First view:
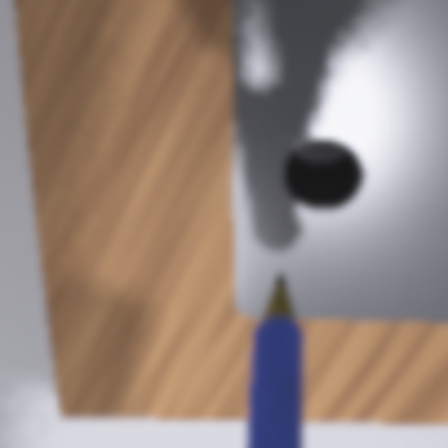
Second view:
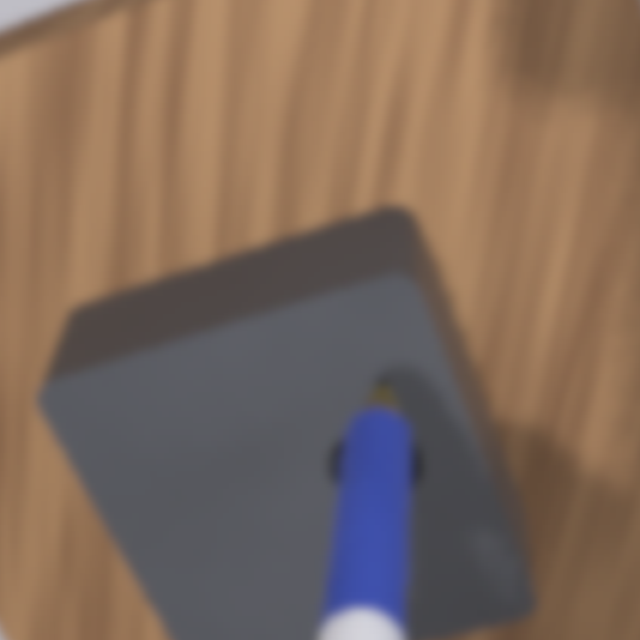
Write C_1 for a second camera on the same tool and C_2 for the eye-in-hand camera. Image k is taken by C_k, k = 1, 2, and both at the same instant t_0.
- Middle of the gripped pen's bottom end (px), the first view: (281, 273)
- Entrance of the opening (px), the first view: (323, 174)
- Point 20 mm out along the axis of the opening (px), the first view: (326, 225)
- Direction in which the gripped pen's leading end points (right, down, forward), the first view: [0.02, -0.72, 0.70]
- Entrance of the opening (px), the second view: (376, 465)
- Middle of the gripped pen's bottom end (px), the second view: (383, 379)
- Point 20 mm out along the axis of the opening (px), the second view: (375, 546)
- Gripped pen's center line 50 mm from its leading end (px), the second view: (367, 568)
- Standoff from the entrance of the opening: 5 mm
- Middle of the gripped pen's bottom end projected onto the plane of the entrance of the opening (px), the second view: (383, 360)
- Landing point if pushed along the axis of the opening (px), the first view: (281, 259)
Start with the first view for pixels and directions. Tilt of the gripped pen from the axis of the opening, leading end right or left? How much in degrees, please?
Right, 1°
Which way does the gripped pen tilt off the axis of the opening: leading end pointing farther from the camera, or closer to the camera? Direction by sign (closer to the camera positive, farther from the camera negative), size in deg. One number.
+7
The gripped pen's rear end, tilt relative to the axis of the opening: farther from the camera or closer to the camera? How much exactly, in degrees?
Farther, 7°
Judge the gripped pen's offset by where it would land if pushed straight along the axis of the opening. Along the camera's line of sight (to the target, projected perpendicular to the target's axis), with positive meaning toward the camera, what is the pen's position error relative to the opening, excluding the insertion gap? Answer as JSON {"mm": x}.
{"mm": -17}
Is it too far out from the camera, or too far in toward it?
Too far out from the camera, 17 mm.
